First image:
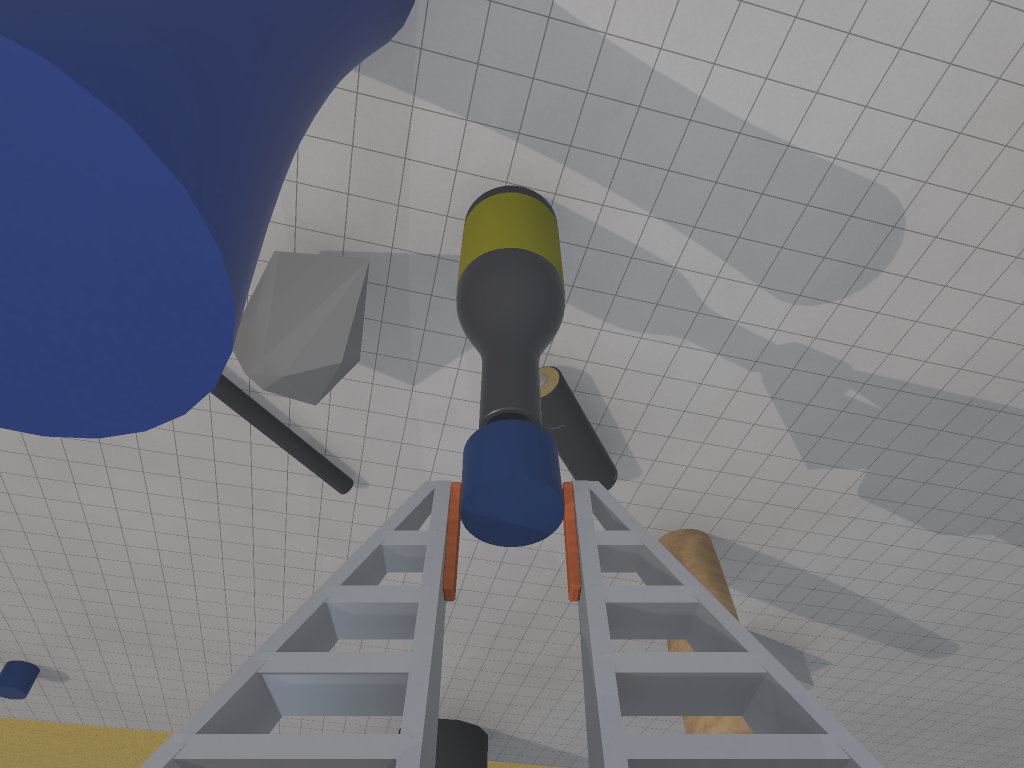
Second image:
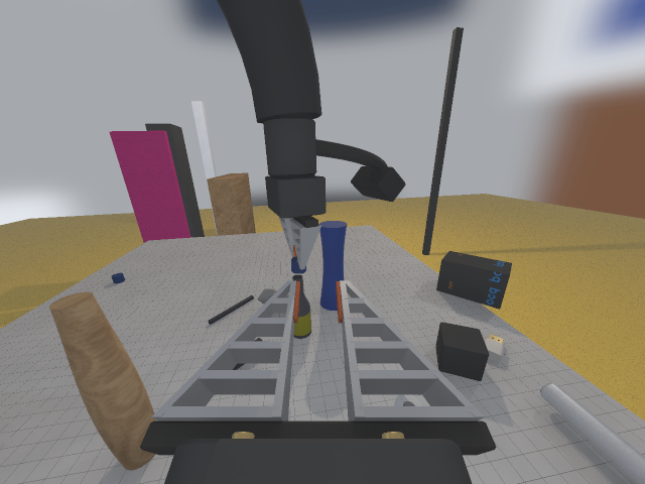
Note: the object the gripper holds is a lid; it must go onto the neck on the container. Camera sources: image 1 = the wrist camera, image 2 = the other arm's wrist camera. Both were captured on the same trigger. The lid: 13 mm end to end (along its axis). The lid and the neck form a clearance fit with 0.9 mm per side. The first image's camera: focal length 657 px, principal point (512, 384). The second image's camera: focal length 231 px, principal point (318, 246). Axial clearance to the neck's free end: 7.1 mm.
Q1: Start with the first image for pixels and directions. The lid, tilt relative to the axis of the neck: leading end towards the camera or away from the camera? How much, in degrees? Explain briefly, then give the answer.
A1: Leading end at (510, 454)
10 mm back along its center line: (512, 498)
If it were straight, that would be at (510, 501)
The difference has a component of 3.5 px towards the camera
At about 3.94 px/mm, that's 3.5 / 3.94 = 0.9 mm
Its back end leans asin(0.9 / 10) = 5° that way, so its leading end points away from the camera
=> Away, 5 degrees

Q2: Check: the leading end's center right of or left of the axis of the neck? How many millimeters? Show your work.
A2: Leading end at (510, 454), neck at (510, 431)
Gap along the axis ≈ 7.1 mm
Pushed straight on, it lands at (510, 424)
Its miss has a component of 0.2 px right
Scale that way ≈ 5.6 px/mm
Offset = 0.2 / 5.6 = 0.0 mm
=> 0.0 mm

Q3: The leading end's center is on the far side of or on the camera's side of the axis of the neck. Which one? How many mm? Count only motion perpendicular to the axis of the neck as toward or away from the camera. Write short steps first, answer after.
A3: The first image: leading end at (510, 454), neck at (510, 431)
The second image: leading end at (298, 270), neck at (297, 276)
Let g be the gap along the axis, d the offset away from the first image's camera, and s the offset to the right in the first image
s ≈ 0.0 mm
In the first image it looks 4.0 mm out along the axis: 0.72 g + 0.69 d = 4.0
In the second image it looks 6.5 mm out along the axis: 0.89 g - 0.13 d - 0.45 s = 6.5
Solving: g = 7.1 mm, d = -1.6 mm
=> Camera's side, 1.6 mm

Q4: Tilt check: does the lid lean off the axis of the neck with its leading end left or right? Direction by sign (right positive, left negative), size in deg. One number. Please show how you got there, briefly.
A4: Leading end at (510, 454)
10 mm back along its center line: (512, 498)
If it were straight, that would be at (510, 501)
The difference has a component of 1.6 px right
At about 6.32 px/mm, that's 1.6 / 6.32 = 0.3 mm
Its back end leans asin(0.3 / 10) = 2° that way, so its leading end points left
=> -2
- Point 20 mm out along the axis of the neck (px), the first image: (510, 523)
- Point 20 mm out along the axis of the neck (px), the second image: (296, 259)
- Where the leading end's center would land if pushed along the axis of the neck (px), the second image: (299, 276)

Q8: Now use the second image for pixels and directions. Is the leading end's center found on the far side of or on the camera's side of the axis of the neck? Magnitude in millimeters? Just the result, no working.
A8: Far side, 0.4 mm

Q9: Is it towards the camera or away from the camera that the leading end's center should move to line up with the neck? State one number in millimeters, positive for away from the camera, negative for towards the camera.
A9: -0.4
